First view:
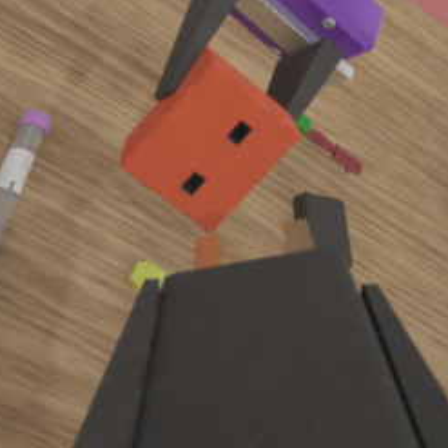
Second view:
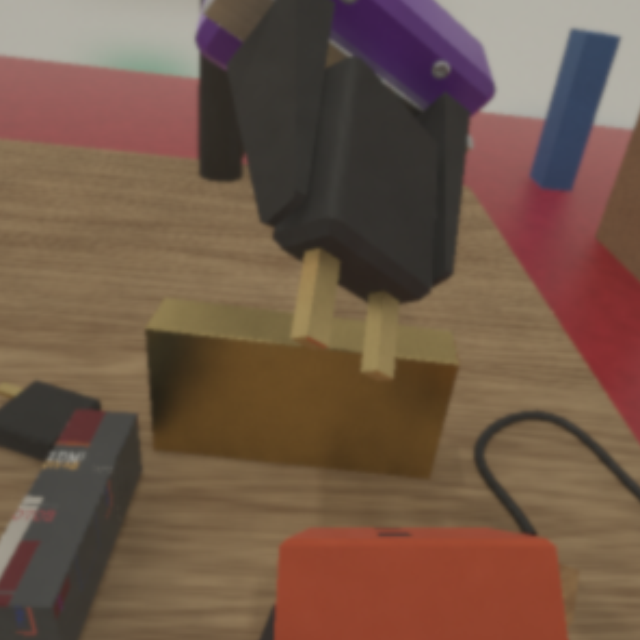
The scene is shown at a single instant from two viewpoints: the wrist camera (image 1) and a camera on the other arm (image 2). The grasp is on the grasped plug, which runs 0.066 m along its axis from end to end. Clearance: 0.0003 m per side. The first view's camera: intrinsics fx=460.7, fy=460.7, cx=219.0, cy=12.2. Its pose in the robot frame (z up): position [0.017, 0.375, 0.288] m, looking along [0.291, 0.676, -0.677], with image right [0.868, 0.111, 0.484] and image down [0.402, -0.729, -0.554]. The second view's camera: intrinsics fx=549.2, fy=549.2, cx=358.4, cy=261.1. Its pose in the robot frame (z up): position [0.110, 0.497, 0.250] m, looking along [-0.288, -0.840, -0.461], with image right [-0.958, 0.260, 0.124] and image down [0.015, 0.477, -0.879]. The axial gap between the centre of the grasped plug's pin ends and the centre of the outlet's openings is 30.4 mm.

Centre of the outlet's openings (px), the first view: (216, 158)
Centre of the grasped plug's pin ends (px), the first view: (252, 234)
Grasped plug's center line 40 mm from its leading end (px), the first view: (265, 381)
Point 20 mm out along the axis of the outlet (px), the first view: (222, 194)
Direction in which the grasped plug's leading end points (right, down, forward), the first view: [0.01, -0.14, 0.99]
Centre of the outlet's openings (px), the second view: (390, 531)
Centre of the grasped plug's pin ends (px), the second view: (345, 362)
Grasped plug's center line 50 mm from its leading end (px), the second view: (369, 160)
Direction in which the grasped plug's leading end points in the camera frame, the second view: [-0.10, 0.89, -0.45]
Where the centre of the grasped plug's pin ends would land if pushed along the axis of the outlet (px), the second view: (344, 531)
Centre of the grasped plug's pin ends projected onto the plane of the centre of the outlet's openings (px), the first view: (236, 173)

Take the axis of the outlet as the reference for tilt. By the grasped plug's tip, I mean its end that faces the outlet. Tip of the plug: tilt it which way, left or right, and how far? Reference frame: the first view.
6° to the left

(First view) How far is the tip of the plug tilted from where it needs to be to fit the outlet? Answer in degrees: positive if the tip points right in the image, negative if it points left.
+6°

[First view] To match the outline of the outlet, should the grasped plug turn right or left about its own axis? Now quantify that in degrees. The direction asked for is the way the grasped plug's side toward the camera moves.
Left, 37°

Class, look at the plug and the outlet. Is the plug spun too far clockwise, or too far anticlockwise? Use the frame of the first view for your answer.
clockwise

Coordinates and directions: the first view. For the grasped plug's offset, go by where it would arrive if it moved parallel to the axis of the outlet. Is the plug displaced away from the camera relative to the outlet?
Yes

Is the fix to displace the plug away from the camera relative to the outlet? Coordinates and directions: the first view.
No

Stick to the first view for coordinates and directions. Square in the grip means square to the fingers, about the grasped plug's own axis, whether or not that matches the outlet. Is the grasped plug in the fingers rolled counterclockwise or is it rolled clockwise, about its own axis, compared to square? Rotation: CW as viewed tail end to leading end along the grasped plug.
Counterclockwise
